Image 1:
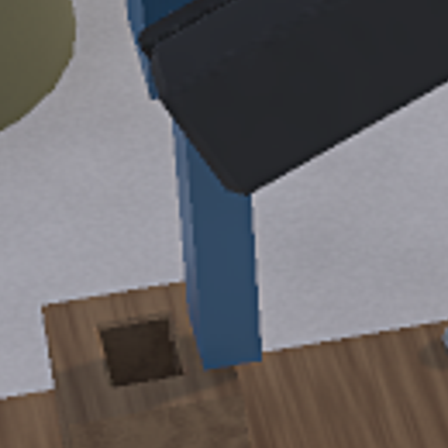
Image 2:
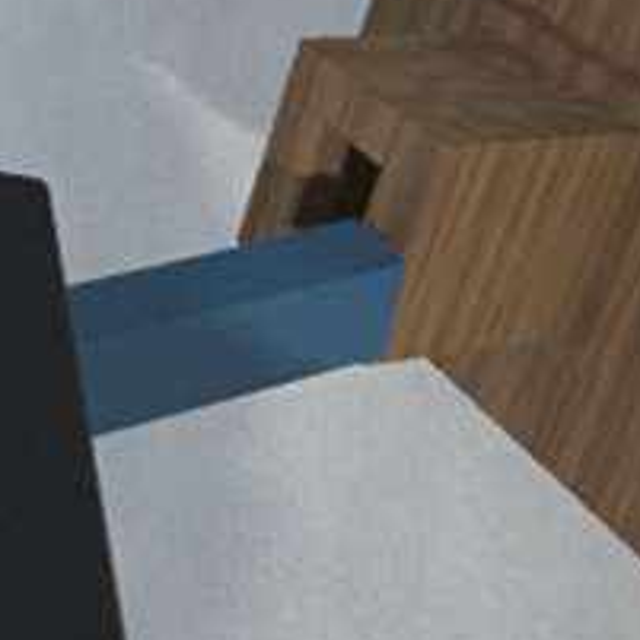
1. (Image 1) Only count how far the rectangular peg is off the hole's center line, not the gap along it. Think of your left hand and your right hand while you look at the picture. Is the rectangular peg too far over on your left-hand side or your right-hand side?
It's too far over on the right-hand side.

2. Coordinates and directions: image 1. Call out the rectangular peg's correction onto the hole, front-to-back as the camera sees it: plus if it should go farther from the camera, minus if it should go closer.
+1.7 mm

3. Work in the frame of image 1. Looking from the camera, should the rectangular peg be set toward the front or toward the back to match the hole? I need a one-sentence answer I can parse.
It should be set toward the back.

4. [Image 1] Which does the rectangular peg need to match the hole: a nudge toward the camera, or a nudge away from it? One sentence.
It needs a nudge away from the camera.

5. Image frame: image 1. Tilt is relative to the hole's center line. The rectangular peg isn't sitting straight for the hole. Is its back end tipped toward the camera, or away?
Toward

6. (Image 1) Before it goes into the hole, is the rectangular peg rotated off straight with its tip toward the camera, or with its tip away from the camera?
It's rotated with its tip away from the camera.

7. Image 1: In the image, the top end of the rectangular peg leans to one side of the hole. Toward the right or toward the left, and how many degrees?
Toward the right, 1.9°
